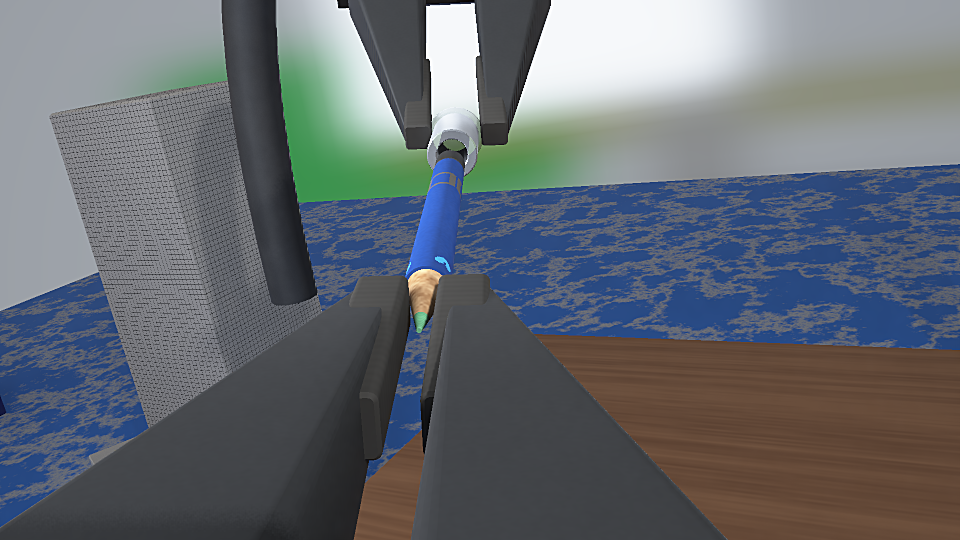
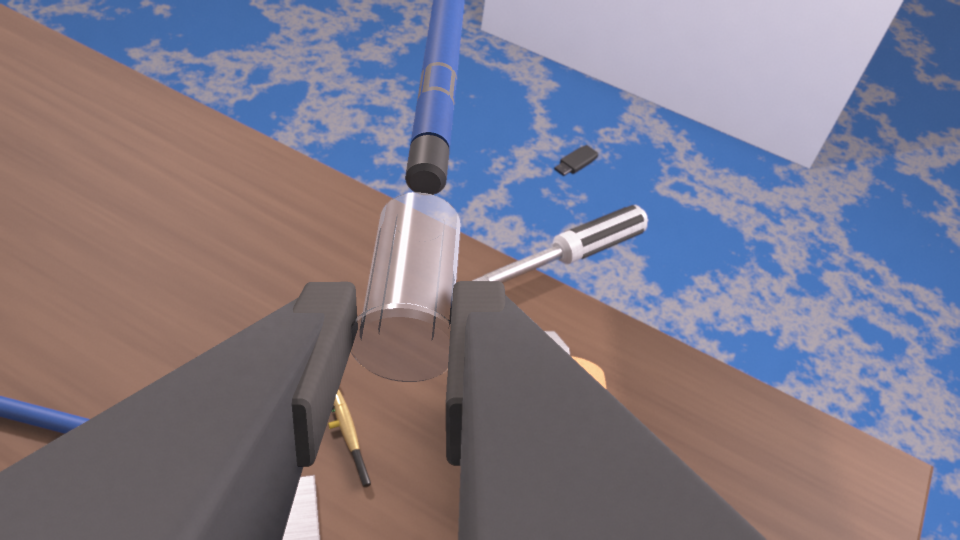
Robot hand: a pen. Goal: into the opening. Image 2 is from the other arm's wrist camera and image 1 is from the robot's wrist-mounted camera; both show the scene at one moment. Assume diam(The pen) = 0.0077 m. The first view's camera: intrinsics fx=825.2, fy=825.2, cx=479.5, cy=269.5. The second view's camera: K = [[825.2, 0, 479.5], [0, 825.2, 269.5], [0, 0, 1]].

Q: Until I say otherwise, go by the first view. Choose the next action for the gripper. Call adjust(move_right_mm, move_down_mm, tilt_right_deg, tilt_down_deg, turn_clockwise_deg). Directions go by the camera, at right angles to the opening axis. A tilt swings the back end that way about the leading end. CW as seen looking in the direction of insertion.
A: adjust(0.0, 0.0, 0, 0, 0)
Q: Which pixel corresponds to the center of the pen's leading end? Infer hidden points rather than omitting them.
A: (450, 163)
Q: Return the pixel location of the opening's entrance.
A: (452, 154)
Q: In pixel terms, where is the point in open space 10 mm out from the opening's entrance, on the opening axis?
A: (450, 163)
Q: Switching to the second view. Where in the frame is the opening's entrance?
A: (420, 222)
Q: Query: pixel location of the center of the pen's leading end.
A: (425, 182)
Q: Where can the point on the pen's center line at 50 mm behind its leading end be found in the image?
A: (443, 44)
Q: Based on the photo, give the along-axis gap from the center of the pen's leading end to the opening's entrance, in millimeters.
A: 10.9 mm
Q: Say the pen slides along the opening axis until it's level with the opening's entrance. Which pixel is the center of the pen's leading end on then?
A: (420, 222)
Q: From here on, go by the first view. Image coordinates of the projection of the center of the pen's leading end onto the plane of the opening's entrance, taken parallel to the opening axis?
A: (452, 154)
